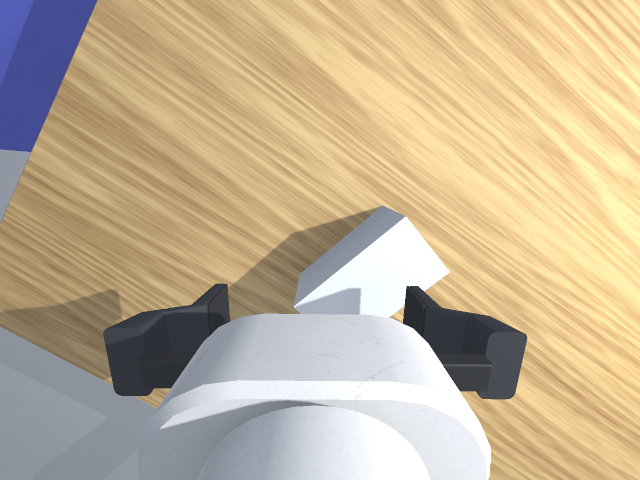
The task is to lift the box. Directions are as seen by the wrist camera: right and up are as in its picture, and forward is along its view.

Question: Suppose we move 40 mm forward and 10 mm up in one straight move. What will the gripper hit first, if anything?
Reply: The box
